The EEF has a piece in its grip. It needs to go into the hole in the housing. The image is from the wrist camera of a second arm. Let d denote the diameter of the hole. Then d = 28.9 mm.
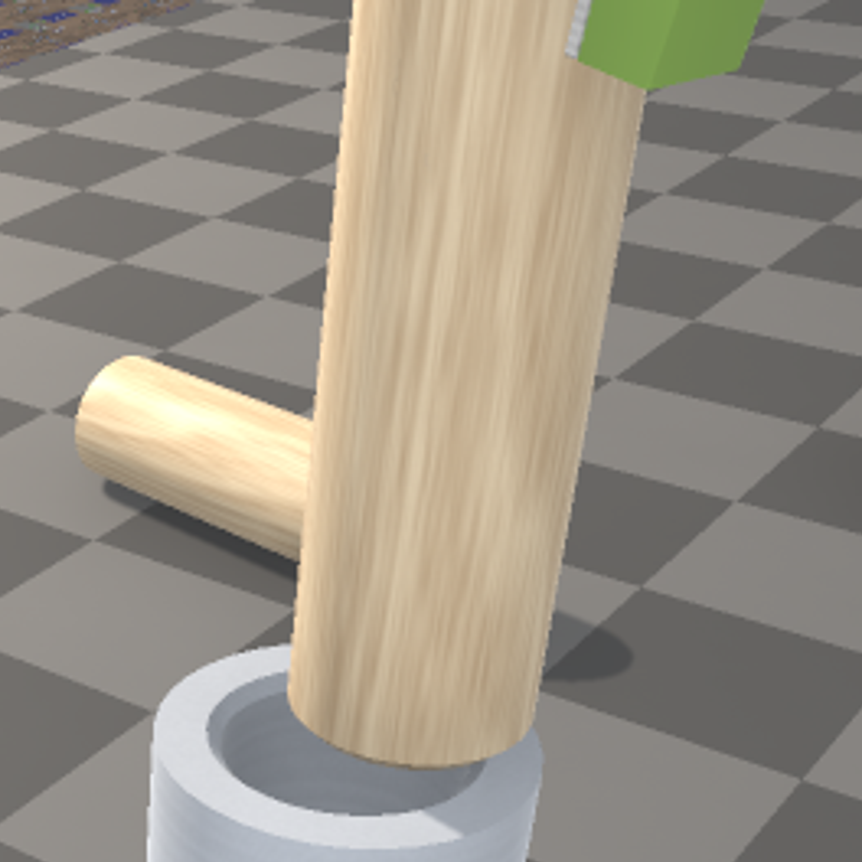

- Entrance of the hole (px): (344, 737)
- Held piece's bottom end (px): (407, 714)
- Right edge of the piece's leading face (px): (513, 725)
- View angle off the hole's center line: 58°
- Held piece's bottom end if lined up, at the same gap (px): (345, 736)
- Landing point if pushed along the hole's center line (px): (407, 715)
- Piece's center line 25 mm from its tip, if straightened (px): (432, 526)

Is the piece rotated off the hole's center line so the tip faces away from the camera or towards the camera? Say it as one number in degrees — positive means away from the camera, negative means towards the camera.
0

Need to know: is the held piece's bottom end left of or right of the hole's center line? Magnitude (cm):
0.7 cm right

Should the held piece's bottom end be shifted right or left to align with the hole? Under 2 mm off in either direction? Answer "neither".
Left

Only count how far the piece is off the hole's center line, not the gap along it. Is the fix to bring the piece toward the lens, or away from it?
Toward the lens, 7 mm.

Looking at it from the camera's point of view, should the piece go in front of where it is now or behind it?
front
